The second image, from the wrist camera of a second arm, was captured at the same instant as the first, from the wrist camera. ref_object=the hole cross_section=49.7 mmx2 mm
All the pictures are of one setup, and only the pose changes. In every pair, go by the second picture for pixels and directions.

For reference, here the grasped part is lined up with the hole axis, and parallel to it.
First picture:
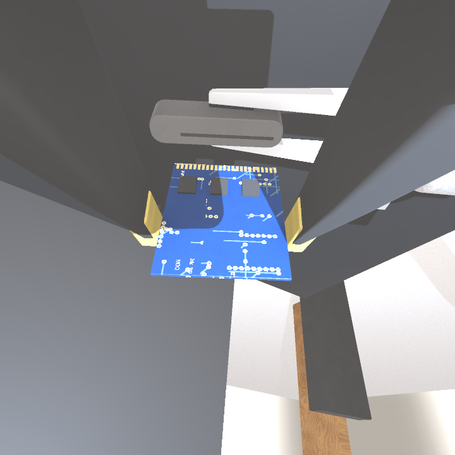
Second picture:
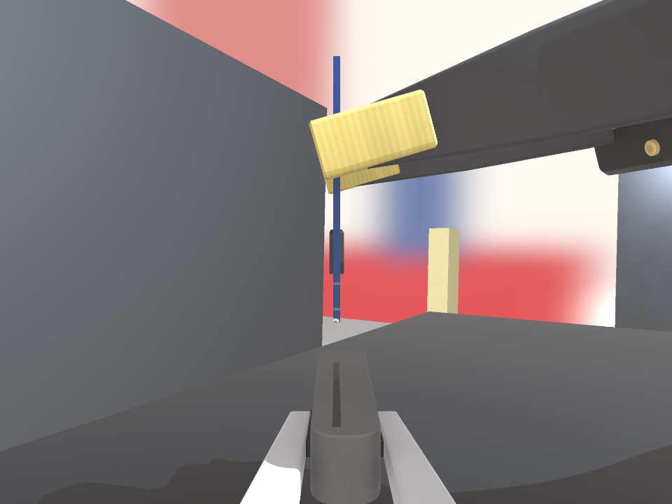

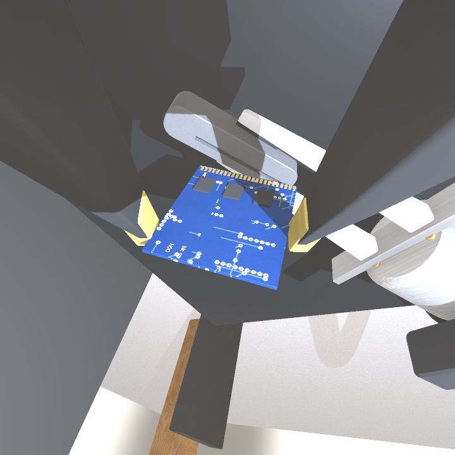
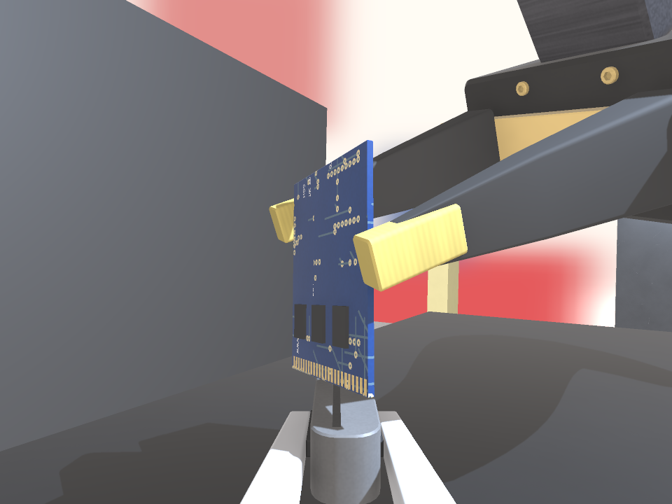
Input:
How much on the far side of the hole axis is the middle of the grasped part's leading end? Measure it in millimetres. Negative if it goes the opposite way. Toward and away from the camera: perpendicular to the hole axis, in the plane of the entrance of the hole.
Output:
-5.7
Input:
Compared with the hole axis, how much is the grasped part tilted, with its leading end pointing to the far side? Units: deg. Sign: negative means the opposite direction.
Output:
-9
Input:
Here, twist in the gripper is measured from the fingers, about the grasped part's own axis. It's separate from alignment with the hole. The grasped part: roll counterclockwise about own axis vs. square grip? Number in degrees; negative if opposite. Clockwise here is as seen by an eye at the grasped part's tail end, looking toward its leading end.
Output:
-1
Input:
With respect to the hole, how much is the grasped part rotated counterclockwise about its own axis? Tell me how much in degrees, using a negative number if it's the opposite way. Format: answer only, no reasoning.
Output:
+25

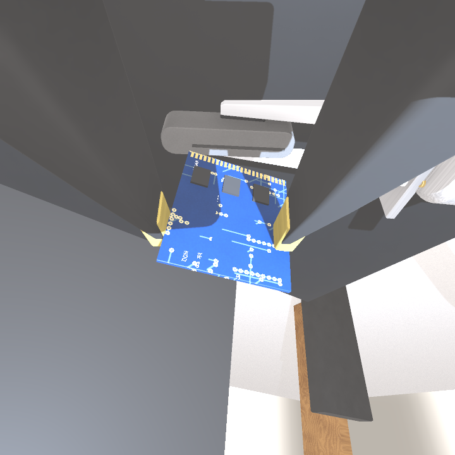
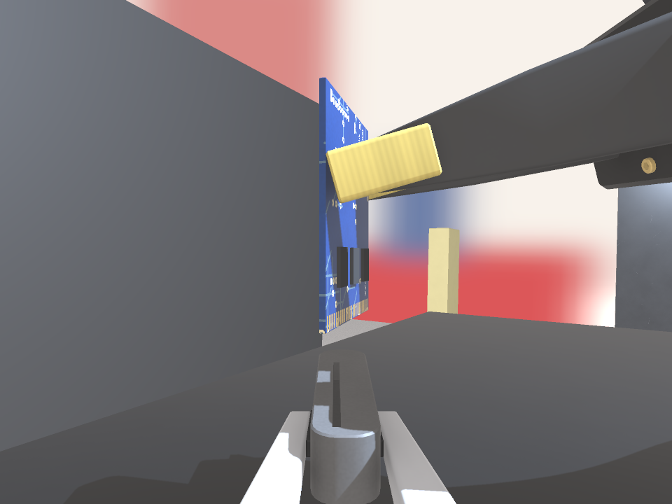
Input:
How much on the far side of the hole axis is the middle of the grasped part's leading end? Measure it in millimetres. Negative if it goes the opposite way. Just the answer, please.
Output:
+0.1
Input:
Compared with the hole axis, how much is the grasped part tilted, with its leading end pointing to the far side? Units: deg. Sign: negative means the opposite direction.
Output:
-4
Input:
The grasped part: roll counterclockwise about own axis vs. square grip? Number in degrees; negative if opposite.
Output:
-15
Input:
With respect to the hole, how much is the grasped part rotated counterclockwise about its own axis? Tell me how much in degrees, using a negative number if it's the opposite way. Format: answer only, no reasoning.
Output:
-15

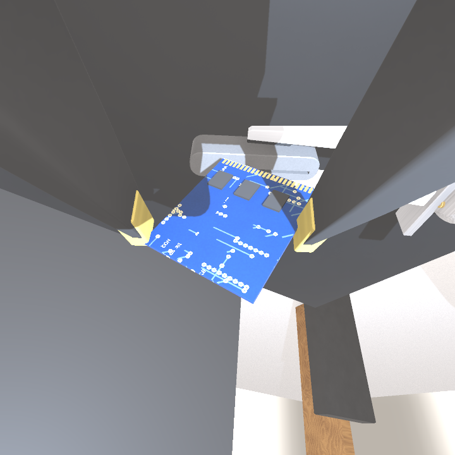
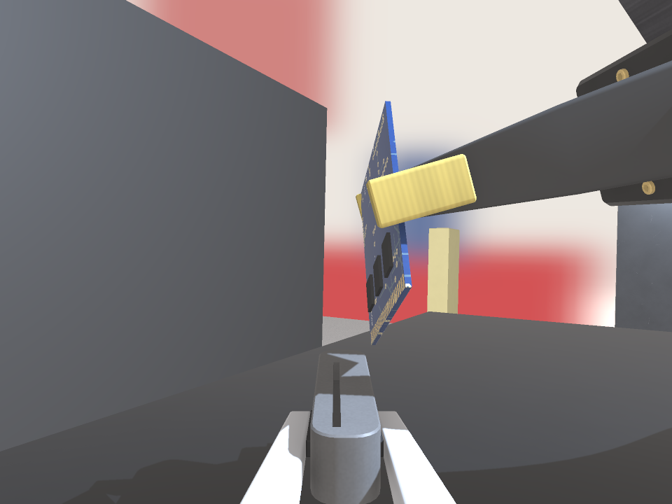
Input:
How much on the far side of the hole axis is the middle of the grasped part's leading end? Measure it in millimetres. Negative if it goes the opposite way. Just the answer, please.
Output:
+2.2
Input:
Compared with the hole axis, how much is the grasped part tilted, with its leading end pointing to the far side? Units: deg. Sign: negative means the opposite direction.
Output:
-31
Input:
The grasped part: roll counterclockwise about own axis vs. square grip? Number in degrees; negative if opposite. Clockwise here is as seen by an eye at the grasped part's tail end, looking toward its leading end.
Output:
+7
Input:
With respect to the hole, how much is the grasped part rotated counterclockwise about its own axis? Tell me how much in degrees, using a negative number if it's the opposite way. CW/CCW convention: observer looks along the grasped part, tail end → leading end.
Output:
+6

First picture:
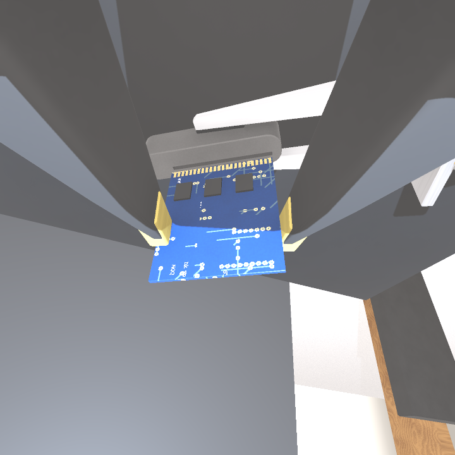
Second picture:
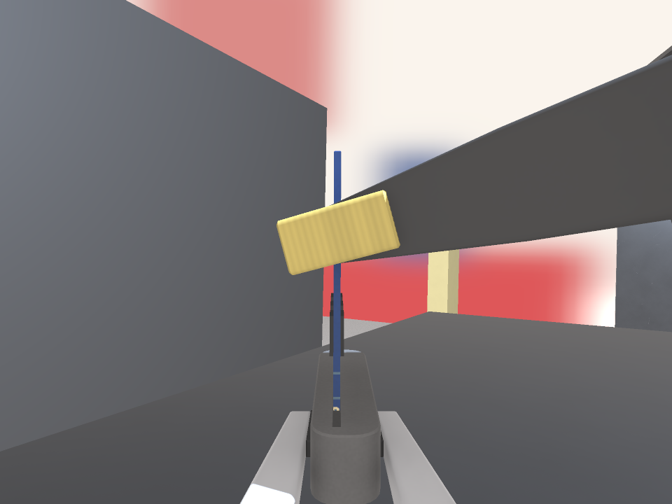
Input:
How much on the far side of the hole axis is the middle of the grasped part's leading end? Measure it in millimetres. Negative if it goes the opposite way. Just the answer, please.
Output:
0.0
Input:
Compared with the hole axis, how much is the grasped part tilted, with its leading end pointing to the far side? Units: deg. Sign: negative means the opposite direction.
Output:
0
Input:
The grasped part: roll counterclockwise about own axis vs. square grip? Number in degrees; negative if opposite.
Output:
+14
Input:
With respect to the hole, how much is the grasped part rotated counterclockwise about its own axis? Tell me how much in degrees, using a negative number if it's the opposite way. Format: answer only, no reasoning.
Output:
0
